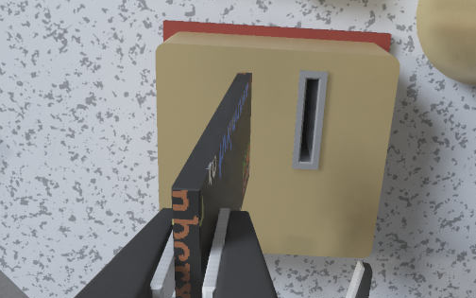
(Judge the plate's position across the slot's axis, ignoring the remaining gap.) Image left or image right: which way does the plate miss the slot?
Image left

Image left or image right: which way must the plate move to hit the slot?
Image right

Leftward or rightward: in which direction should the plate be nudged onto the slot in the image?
Rightward

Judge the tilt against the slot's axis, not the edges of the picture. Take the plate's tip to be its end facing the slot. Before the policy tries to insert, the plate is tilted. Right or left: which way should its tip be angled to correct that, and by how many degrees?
Left, 3 degrees

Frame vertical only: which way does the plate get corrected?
Toward the bottom

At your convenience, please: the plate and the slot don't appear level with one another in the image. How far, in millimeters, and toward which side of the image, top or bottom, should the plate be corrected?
Toward the bottom, 10 mm
